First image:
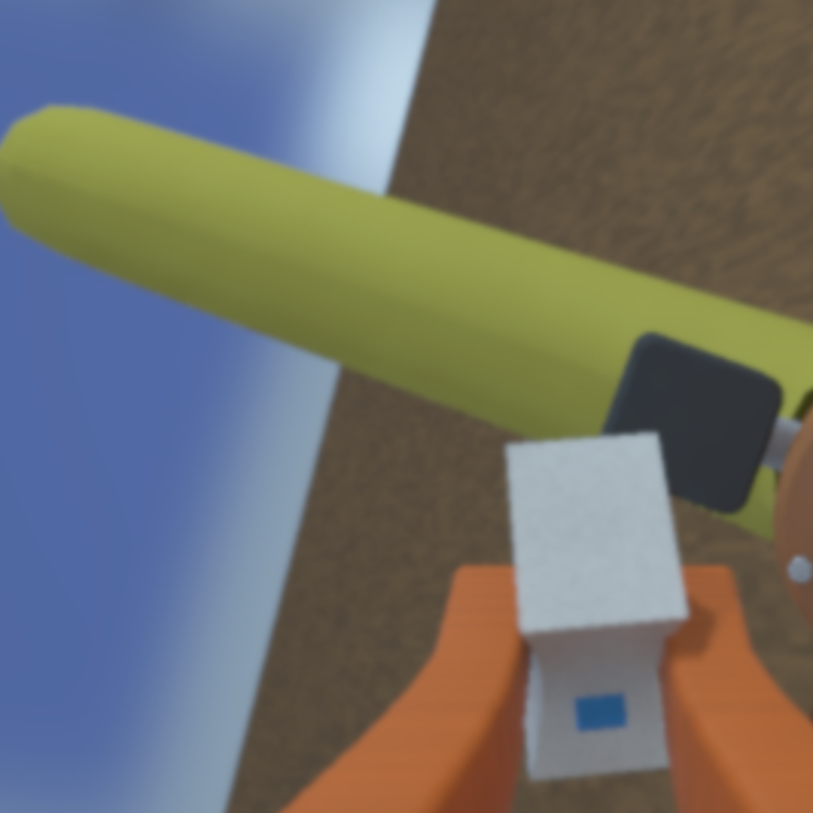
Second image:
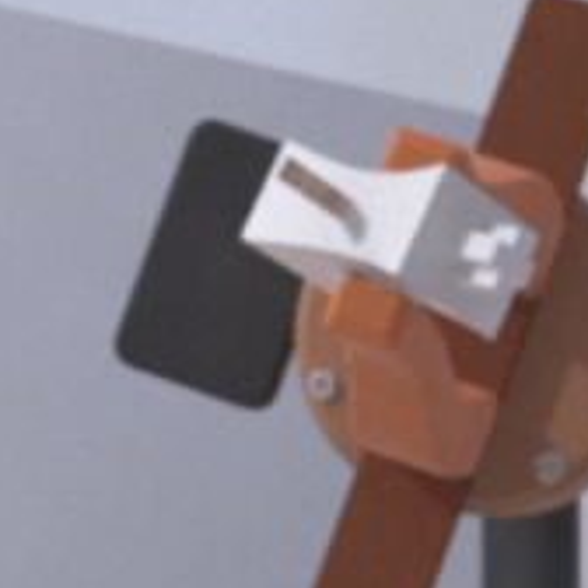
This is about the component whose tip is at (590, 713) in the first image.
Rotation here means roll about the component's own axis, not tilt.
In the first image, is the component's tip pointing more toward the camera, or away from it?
away
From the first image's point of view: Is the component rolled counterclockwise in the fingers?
yes
